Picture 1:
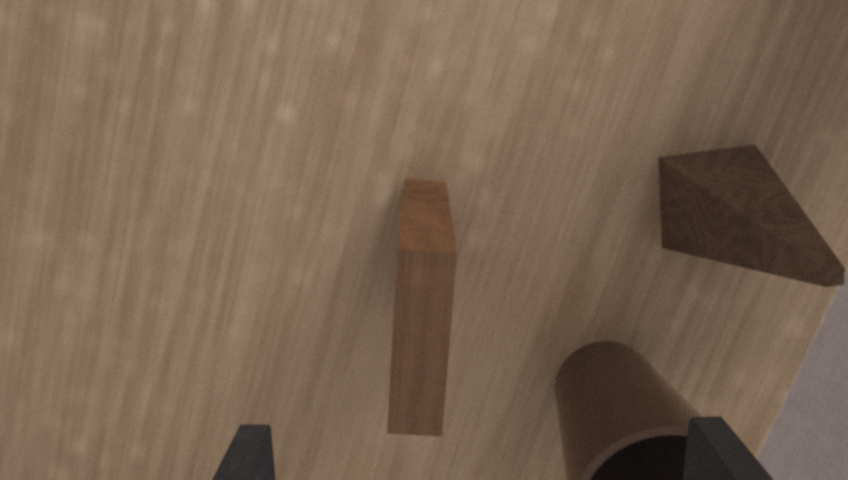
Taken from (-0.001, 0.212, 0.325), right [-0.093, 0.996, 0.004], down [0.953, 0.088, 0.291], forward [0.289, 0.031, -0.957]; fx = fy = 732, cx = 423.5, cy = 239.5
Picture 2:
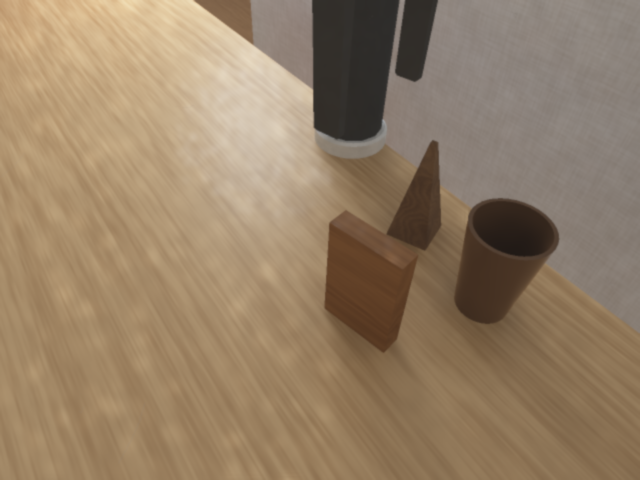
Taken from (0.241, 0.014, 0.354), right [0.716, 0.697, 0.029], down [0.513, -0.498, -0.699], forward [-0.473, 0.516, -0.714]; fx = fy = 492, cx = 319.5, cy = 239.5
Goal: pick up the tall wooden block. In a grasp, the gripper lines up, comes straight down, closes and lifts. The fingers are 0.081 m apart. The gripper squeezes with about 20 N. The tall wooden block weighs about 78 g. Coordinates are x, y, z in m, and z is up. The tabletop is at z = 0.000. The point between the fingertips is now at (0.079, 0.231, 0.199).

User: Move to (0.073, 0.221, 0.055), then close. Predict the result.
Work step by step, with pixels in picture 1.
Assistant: Open fingertips: (320, 224) and (532, 220)
Their height above the table: 0.055 m
Way in: clear.
The fingers overlap it by 0.051 m from their tips.
Width at the pads: 0.019 m
Once gripped, the pads press on it head-on.
Weight: about 78 g
Center of mass: (420, 289), 0.029 m horizontally from the middle of where it's gripped
The pads can hold that.
Answer: It's held firmly, and lifts cleanly.
